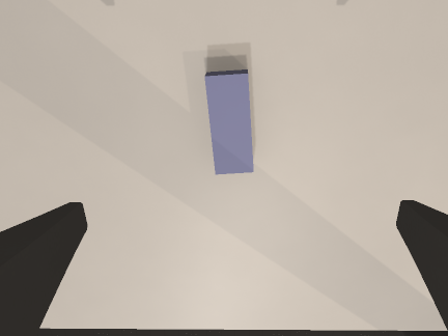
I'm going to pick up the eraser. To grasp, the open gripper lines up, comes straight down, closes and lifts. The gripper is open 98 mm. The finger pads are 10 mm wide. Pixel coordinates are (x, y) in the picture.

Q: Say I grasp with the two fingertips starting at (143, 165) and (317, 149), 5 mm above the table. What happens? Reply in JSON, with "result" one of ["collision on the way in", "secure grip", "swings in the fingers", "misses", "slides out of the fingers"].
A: {"result": "secure grip"}
